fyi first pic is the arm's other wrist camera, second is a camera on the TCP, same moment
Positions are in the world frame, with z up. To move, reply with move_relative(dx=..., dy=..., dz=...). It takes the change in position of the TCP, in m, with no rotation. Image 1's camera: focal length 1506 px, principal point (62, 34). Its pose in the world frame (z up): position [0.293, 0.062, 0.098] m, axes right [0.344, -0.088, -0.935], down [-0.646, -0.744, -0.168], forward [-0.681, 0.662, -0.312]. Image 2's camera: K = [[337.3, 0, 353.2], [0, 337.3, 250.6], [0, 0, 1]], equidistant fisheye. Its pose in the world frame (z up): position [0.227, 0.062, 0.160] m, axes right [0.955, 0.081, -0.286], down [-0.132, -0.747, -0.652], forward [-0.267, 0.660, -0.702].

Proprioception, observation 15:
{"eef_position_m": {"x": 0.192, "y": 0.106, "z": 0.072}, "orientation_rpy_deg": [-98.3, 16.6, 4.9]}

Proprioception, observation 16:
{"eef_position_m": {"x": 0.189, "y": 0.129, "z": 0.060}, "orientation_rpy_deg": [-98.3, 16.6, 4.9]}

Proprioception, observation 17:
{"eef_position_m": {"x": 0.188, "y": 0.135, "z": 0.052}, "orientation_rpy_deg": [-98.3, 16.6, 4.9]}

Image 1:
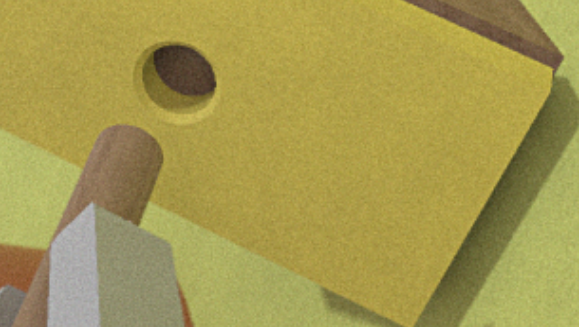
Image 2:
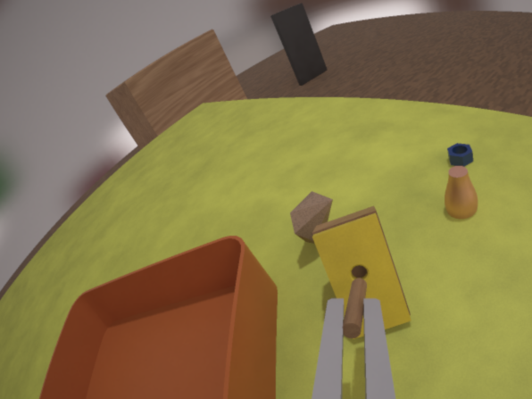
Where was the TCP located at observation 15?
{"x": 0.192, "y": 0.106, "z": 0.072}

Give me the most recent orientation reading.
[-98.3, 16.6, 4.9]

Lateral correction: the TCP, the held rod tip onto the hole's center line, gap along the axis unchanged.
move_relative(dx=0.000, dy=0.000, dz=0.000)
